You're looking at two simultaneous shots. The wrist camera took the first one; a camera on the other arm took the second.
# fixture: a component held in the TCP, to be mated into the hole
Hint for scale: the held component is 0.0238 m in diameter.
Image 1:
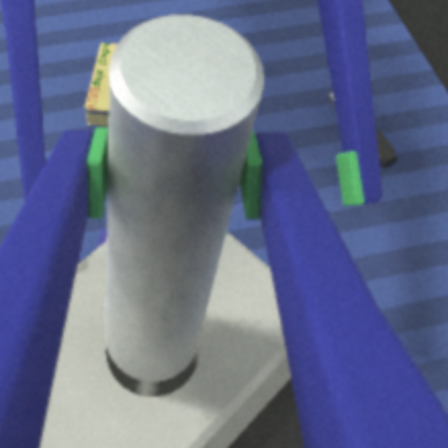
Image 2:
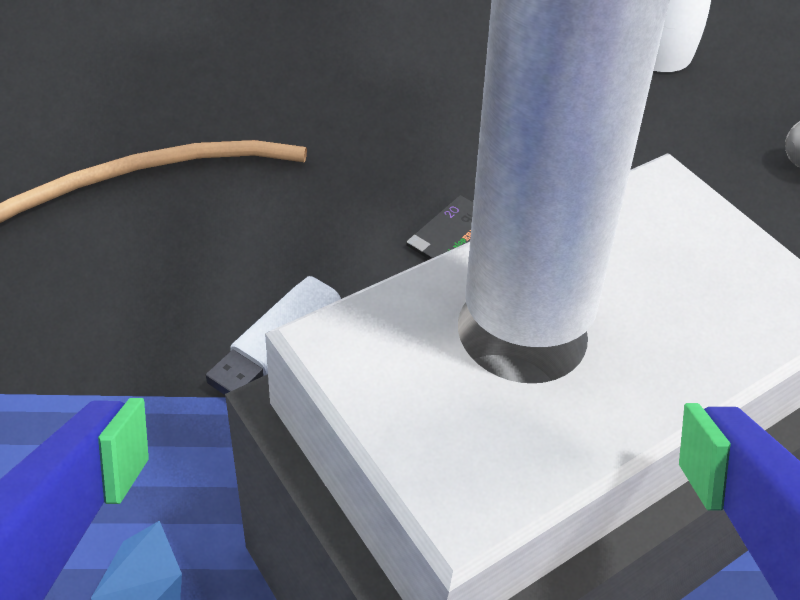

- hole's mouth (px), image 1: (152, 349)
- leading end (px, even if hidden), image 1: (151, 335)
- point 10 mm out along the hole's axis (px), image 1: (152, 331)
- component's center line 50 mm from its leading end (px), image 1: (164, 242)
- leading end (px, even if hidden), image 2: (530, 304)
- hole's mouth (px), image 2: (522, 330)
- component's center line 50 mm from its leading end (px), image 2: (569, 56)
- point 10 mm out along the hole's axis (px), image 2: (532, 295)
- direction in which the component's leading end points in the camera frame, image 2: [-0.01, 0.72, 0.70]
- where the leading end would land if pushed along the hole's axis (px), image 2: (523, 330)
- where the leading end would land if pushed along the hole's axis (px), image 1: (152, 348)

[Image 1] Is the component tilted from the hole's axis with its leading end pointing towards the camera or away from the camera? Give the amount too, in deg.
away, 4 deg

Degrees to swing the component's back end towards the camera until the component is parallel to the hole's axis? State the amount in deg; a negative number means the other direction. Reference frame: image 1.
-4

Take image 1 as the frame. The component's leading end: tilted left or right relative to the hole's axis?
left

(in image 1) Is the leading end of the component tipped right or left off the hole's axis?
left

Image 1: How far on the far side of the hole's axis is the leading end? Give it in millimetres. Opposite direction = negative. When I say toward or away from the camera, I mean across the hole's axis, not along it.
0.2

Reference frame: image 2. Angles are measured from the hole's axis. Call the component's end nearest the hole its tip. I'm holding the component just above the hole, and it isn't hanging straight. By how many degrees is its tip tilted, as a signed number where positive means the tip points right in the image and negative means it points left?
4°
